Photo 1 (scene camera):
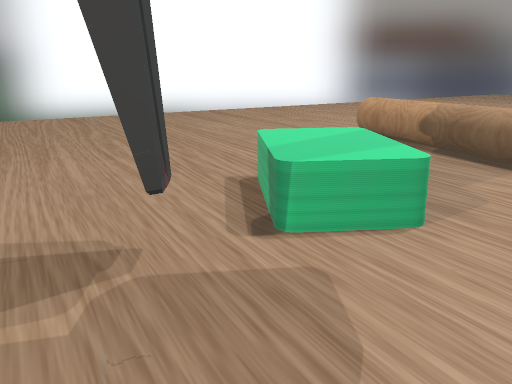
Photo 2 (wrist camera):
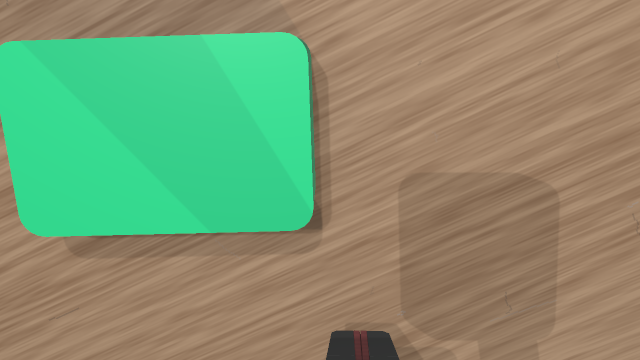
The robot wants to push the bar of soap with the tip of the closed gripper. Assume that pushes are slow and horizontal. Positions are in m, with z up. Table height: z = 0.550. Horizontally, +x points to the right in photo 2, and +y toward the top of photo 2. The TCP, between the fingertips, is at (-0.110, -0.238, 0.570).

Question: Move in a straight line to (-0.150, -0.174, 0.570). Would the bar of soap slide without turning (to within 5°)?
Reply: No.
